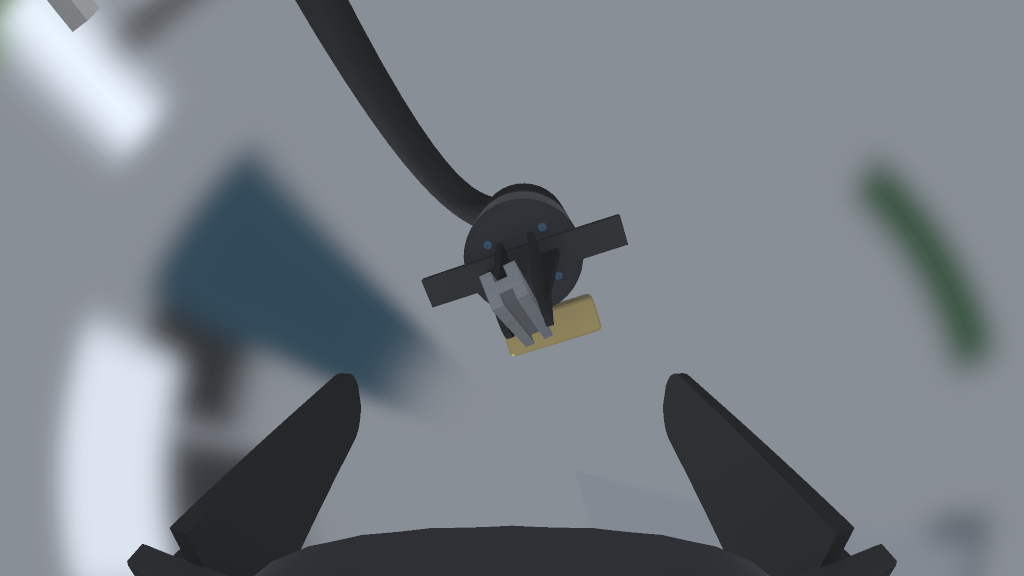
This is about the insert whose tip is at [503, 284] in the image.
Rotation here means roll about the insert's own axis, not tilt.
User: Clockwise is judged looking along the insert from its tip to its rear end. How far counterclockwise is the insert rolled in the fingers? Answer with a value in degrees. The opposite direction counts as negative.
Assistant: 8
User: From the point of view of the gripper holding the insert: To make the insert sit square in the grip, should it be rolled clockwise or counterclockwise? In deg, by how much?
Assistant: 8 degrees counterclockwise
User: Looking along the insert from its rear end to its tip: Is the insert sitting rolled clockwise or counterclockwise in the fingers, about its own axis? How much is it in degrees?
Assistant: 8 degrees clockwise
